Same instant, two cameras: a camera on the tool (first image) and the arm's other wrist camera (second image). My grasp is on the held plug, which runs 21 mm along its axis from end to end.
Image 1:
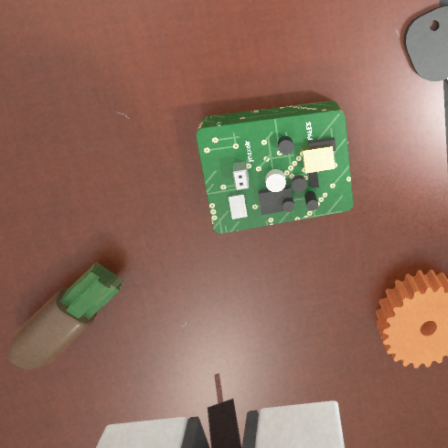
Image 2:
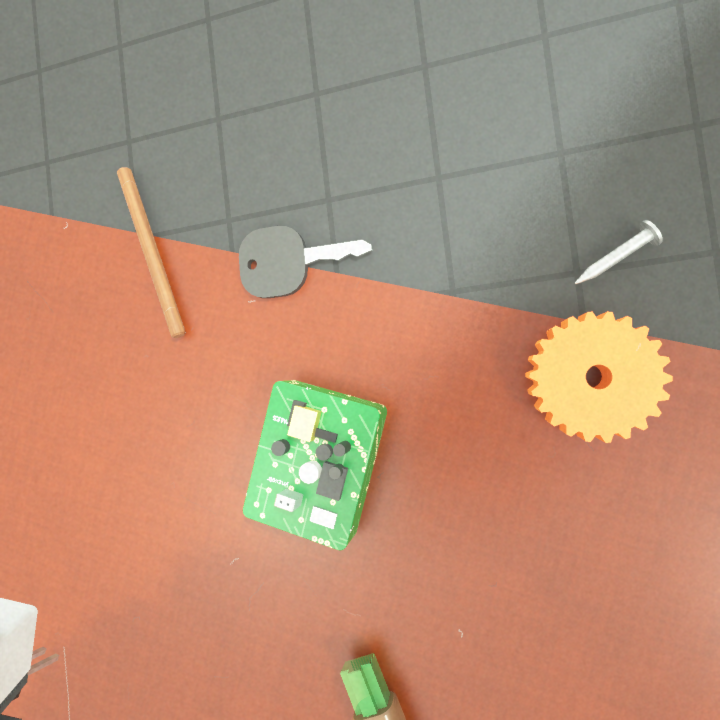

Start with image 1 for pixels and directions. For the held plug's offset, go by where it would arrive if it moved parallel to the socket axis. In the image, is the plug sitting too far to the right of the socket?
No

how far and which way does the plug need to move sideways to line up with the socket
1.4 mm right

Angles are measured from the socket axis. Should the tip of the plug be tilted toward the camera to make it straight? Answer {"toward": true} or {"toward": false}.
{"toward": true}

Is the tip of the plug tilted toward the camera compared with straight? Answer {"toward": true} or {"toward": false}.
{"toward": false}

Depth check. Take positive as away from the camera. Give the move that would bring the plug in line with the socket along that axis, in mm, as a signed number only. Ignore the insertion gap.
+2.7

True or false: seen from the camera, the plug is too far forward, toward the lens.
True

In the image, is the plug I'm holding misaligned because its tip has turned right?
No

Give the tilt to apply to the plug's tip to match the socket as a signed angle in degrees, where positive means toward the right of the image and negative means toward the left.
+9°

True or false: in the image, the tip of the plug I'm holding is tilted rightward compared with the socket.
False
